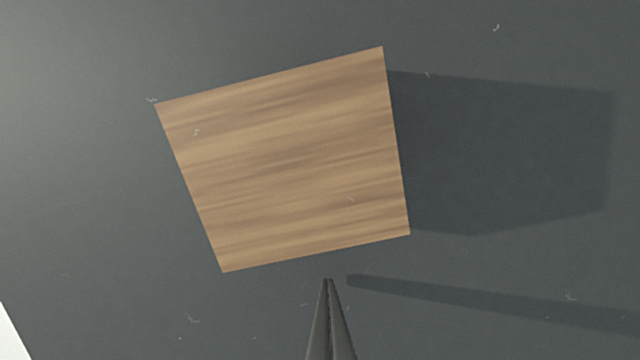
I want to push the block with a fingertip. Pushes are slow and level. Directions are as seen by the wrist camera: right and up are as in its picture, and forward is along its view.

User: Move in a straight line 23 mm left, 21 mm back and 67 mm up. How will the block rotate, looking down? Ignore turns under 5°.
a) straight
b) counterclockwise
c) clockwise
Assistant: c

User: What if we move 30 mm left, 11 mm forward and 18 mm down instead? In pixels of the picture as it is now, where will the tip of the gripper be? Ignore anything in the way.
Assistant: (276, 305)

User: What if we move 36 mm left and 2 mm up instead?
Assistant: (262, 280)
